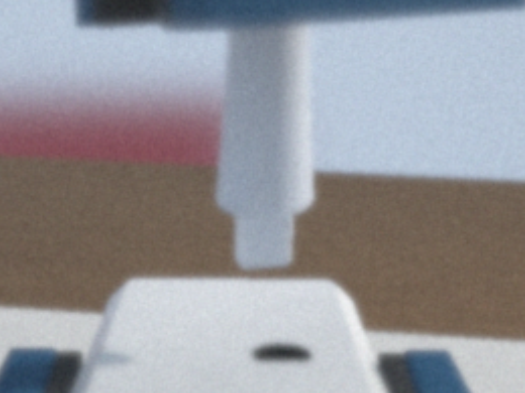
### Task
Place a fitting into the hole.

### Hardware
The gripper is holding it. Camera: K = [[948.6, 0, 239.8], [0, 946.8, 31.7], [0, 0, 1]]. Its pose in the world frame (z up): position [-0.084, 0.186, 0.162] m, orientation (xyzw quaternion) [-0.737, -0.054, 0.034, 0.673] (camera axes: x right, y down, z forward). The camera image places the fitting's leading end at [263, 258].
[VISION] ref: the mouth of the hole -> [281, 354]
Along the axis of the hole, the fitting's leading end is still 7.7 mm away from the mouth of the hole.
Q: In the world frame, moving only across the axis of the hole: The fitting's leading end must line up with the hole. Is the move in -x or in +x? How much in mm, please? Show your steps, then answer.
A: Move right ≈ 1.5 mm, along [1.00, 0.09, 0.01]
Move away from the camera ≈ 0.1 mm, along [-0.09, 0.99, -0.05]
x: 1.5 × 1.0 + 0.1 × -0.09 = 1.5 mm
=> 1.5 mm +x
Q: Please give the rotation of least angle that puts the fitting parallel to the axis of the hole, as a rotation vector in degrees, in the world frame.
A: [-21, -3, 0]
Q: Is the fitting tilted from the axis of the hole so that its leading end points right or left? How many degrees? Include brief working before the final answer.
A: Leading end at [263, 258]
10 mm back along its center line: [265, 148]
If it were straight, that would be at [264, 132]
The difference has a component of 1.8 px right
At about 13.03 px/mm, that's 1.8 / 13.03 = 0.1 mm
Its rear end leans asin(0.1 / 10) = 1° that way, so its leading end points left
=> 1° left
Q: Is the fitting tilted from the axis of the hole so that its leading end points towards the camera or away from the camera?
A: Away
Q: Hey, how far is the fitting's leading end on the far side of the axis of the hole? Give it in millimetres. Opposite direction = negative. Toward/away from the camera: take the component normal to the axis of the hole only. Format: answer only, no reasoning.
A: -0.1
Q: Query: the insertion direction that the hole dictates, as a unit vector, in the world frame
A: [0.02, -0.05, -1.00]
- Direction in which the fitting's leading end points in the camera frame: [-0.01, 0.92, 0.39]
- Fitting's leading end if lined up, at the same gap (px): [282, 258]
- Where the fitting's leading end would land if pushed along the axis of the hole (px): [262, 354]
